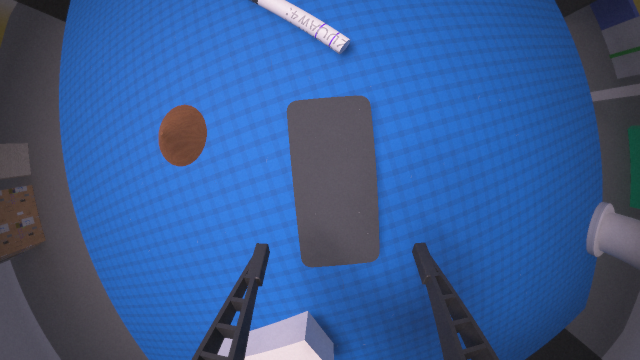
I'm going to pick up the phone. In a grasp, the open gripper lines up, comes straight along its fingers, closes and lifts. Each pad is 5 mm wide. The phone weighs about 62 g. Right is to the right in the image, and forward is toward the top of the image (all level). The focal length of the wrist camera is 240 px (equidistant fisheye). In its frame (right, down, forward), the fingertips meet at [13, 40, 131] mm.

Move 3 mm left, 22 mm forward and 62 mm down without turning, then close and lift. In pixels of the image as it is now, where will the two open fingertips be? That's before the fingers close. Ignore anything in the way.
[282, 194] and [386, 194]

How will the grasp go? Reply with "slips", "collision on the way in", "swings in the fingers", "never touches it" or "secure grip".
secure grip

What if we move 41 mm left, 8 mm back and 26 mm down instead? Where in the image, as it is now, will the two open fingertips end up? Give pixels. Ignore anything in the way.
[223, 241] and [341, 246]

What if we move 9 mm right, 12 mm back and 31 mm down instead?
[292, 247] and [408, 245]

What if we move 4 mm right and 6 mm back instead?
[277, 258] and [418, 256]

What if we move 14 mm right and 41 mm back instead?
[295, 306] and [423, 301]

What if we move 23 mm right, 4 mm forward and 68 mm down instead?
[314, 214] and [411, 213]

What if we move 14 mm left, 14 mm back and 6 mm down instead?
[251, 263] and [386, 265]

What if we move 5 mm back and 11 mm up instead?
[266, 263] and [418, 262]

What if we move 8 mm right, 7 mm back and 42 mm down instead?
[293, 235] and [403, 234]
